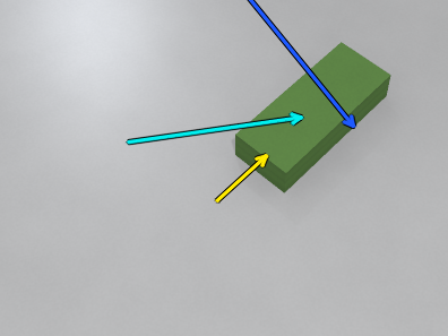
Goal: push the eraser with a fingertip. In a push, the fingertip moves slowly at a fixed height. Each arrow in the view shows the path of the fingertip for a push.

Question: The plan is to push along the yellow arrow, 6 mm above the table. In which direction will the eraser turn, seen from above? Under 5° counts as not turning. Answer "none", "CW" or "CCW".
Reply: none
